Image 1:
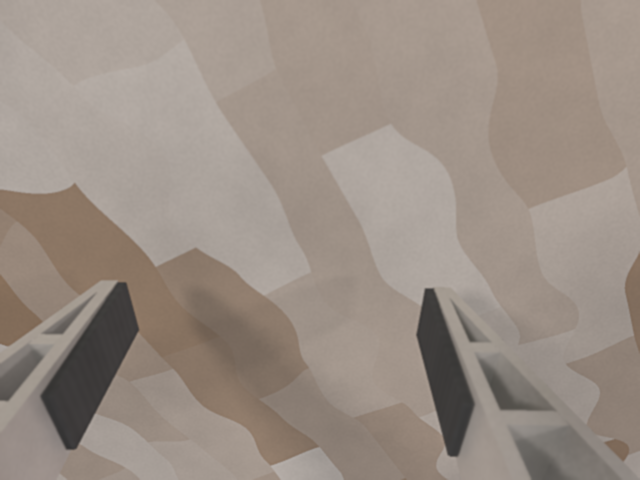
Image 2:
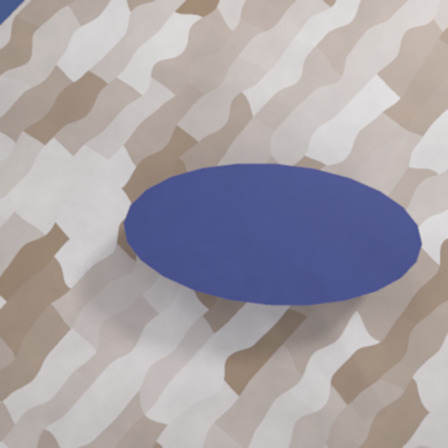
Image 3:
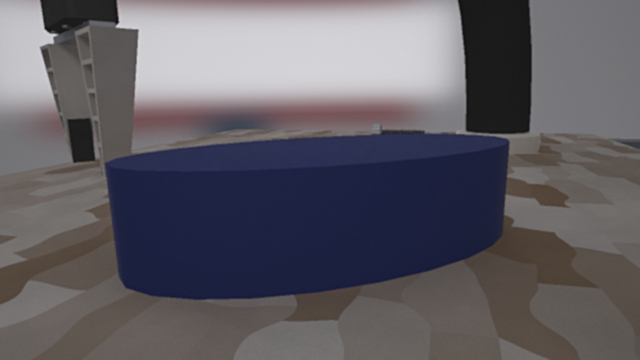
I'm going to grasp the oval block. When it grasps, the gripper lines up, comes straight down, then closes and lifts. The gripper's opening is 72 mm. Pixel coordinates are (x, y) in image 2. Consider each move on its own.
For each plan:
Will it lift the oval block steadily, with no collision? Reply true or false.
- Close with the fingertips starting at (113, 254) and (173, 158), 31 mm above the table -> false
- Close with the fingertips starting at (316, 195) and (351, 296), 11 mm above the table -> false
